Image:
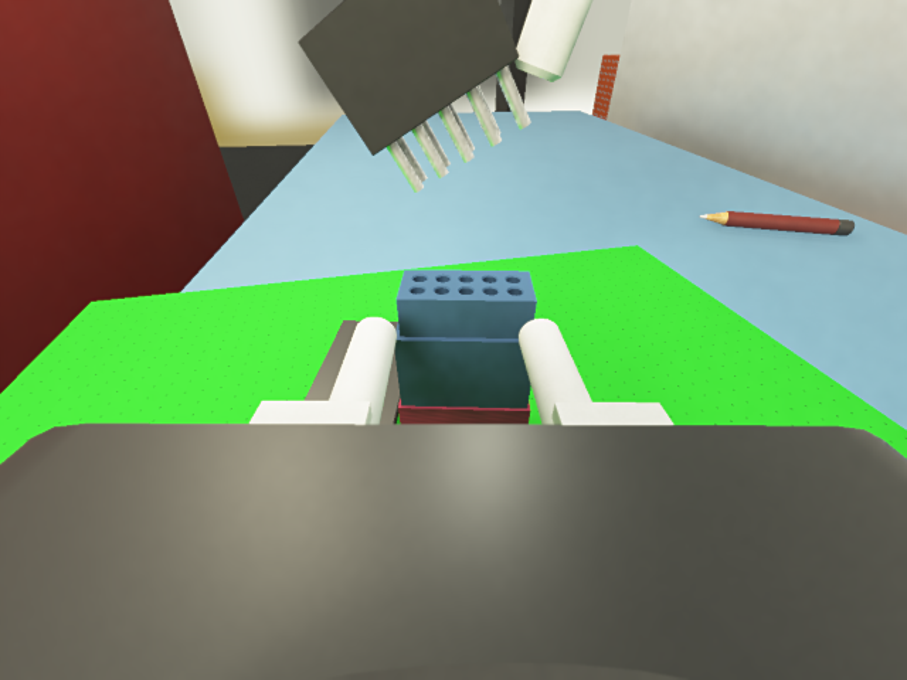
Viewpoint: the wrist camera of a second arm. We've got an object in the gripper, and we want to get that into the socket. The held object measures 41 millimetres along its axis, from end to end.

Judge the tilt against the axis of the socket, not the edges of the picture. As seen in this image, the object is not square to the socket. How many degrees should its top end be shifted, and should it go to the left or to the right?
30 degrees, to the right
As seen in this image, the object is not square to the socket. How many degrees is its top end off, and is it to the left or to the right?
30 degrees, to the left
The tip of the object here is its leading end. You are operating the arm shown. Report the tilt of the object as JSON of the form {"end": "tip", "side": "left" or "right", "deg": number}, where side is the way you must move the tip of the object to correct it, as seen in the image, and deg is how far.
{"end": "tip", "side": "left", "deg": 30}
